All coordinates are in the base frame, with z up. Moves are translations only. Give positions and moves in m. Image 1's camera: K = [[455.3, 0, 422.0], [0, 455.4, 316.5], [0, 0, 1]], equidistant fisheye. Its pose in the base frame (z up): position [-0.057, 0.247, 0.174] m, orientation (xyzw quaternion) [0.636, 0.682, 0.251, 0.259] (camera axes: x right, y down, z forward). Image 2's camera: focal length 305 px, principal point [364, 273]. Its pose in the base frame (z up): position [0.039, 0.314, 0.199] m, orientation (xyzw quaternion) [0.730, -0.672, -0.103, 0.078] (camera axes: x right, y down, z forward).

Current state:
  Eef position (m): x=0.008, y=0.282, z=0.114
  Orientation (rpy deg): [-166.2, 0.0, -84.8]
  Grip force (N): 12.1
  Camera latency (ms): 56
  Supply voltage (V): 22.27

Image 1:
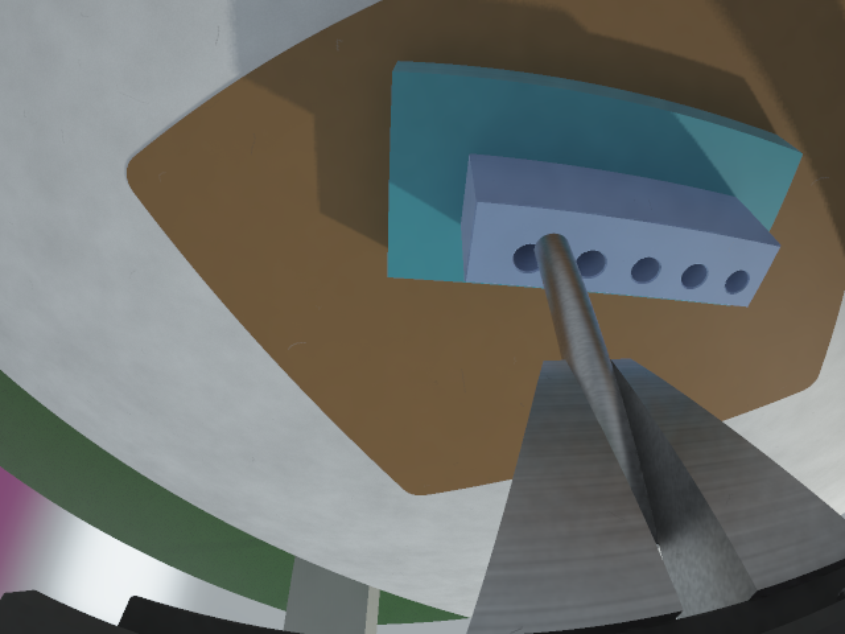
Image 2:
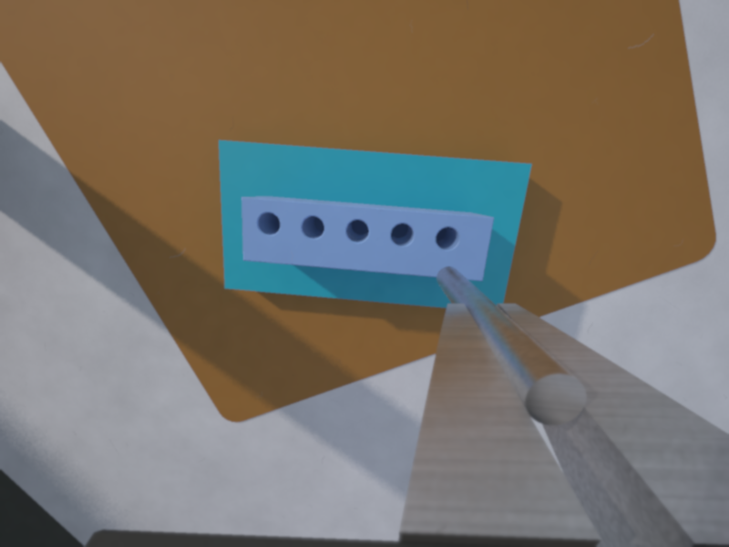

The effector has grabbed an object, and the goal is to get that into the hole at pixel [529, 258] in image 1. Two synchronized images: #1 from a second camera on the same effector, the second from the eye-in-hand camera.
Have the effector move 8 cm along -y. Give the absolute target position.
x=0.008, y=0.202, z=0.114
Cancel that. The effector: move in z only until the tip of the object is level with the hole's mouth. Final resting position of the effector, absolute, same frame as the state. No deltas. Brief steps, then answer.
Now at x=0.008, y=0.282, z=0.114
Move by x=0.000, y=0.000, z=-0.016
x: 0.008 + 0.000 = 0.008
y: 0.282 + 0.000 = 0.282
z: 0.114 - 0.016 = 0.098
So: x=0.008, y=0.282, z=0.098
